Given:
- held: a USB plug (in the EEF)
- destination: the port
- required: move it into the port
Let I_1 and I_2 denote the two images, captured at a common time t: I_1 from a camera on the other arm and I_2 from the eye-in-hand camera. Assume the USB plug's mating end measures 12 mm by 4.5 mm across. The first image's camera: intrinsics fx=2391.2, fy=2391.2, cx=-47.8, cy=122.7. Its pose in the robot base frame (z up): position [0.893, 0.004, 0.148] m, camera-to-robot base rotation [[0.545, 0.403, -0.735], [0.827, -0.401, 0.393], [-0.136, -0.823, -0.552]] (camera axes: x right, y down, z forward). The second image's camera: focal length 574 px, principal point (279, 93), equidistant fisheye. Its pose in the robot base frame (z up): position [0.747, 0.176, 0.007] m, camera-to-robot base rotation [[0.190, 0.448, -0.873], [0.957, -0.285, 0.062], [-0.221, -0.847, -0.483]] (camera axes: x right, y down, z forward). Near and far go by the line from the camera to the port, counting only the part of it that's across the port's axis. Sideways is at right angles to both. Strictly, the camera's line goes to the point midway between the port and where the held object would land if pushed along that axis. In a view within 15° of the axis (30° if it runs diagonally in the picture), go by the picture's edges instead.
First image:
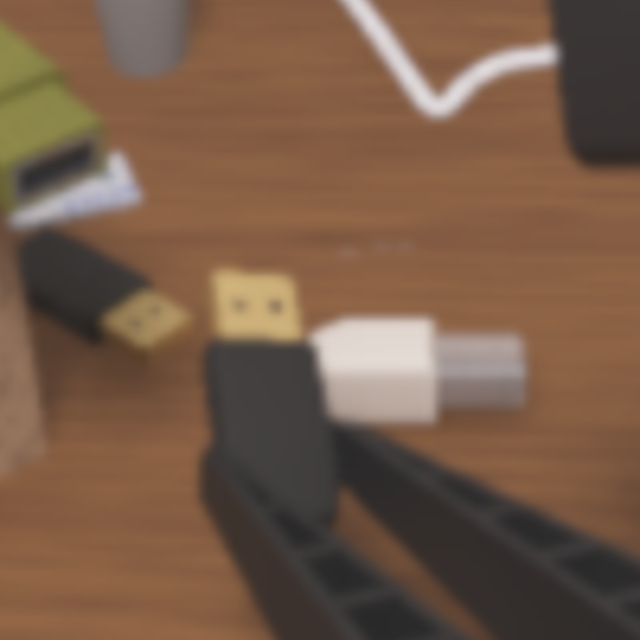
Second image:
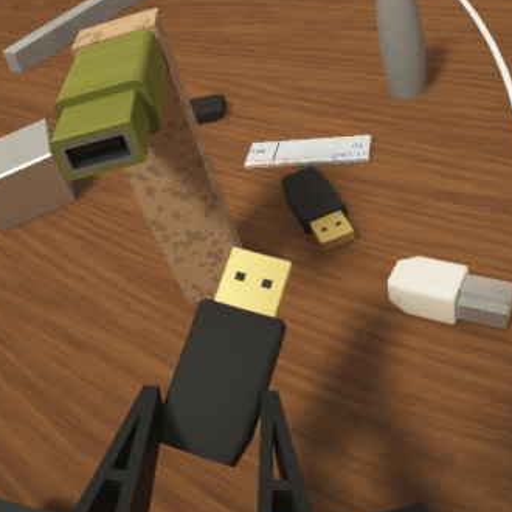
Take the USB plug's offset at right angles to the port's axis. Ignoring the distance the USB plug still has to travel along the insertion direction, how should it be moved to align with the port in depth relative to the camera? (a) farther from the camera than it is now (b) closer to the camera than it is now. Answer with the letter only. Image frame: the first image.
b
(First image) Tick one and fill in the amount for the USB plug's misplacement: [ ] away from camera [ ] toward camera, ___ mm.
Away from camera, 36.6 mm
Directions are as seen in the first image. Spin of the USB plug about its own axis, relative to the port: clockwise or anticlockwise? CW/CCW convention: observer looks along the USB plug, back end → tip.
Clockwise
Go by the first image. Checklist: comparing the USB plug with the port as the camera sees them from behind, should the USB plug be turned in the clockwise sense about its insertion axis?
No
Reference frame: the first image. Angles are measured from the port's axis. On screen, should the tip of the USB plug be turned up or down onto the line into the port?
down
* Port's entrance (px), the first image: (56, 168)
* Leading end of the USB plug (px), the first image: (248, 282)
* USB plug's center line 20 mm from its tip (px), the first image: (266, 397)
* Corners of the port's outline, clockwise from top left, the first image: (17, 171), (91, 138), (94, 165), (21, 198)
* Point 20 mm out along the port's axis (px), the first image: (133, 233)
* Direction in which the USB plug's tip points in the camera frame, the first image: [-0.05, -0.78, 0.62]
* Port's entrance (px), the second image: (97, 152)
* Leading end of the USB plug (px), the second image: (262, 257)
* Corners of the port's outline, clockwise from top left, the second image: (64, 150), (122, 134), (131, 155), (73, 169)
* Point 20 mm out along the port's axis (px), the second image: (81, 221)
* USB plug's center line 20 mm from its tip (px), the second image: (231, 352)
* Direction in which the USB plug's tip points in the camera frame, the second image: [0.28, -0.77, 0.58]
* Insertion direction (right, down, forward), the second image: [-0.13, -0.47, 0.88]
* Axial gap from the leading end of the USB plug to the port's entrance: 8.9 mm
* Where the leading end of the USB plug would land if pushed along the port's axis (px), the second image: (258, 228)
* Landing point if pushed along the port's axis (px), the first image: (214, 254)
